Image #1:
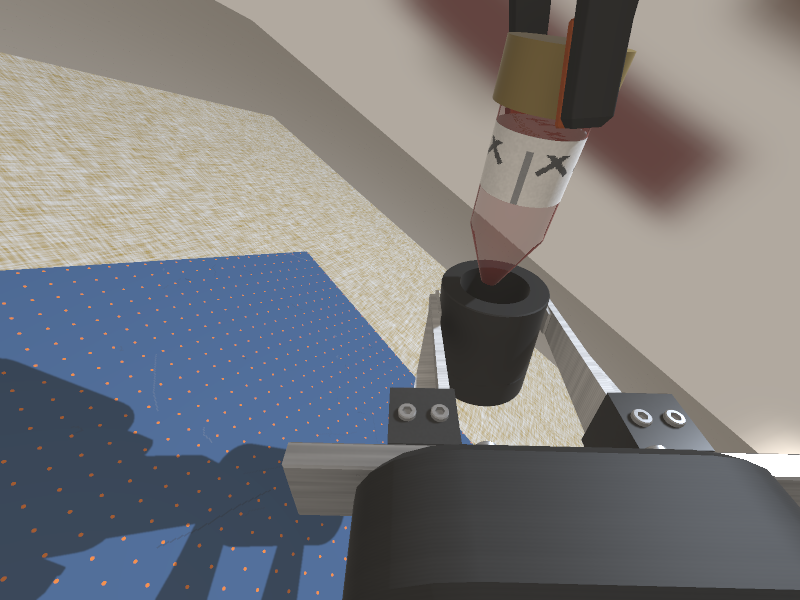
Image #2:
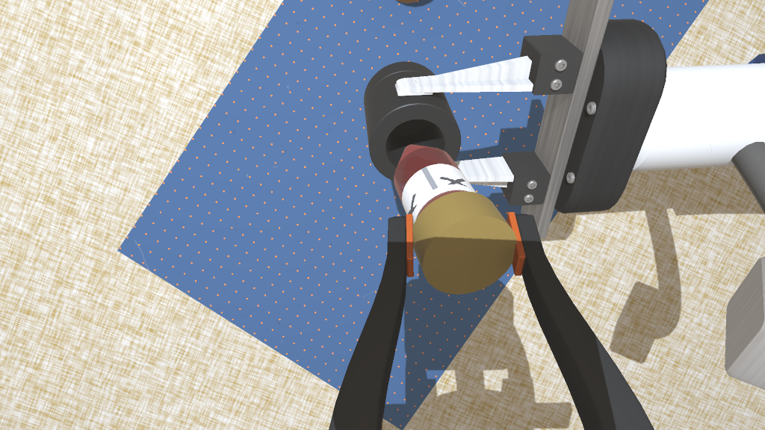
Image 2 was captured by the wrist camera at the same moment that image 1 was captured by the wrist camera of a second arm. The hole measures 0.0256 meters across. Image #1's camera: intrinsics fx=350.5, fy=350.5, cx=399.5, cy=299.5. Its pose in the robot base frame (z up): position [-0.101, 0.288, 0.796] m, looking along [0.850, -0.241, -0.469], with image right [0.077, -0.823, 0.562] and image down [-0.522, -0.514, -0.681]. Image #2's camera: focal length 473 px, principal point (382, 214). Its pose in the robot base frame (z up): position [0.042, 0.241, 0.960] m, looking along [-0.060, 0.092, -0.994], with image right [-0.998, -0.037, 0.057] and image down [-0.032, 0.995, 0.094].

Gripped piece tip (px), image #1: (489, 280)
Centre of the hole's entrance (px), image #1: (494, 284)
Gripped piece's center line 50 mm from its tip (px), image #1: (535, 141)
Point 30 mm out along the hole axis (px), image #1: (510, 205)
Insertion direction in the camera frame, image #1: [-0.02, 0.82, 0.57]
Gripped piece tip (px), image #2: (410, 151)
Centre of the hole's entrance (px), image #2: (415, 146)
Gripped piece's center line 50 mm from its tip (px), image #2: (446, 215)
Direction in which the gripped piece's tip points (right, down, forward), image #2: [-0.20, -0.55, 0.81]
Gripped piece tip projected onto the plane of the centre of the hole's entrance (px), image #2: (410, 150)
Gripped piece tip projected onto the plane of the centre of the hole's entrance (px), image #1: (488, 281)
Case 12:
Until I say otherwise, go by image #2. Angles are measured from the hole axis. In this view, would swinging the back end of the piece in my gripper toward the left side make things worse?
No
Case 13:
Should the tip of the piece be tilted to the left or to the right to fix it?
The tip should be tilted to the right.
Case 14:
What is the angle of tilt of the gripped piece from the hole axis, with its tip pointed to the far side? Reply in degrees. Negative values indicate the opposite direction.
3
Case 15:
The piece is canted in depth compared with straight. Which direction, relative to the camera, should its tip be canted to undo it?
Toward the camera
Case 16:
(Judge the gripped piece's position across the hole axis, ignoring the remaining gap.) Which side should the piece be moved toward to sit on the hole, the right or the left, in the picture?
right
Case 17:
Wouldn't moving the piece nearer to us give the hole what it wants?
Yes
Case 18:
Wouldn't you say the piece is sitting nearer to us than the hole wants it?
No
